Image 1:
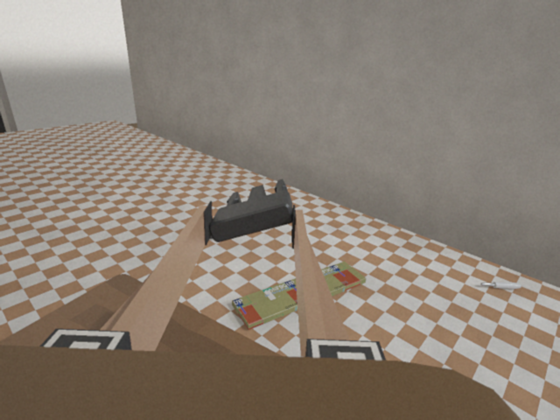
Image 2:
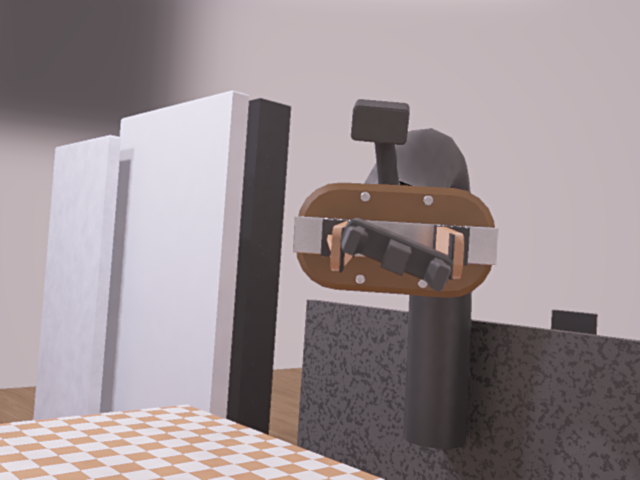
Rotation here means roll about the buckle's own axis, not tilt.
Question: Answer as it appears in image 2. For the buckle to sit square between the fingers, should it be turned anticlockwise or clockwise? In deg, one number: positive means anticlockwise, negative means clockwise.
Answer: 18.9
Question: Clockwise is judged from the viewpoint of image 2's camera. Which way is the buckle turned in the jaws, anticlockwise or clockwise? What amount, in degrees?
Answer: clockwise, 18.9°
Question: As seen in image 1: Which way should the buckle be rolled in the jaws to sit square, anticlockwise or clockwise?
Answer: clockwise
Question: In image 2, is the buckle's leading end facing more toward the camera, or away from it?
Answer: toward
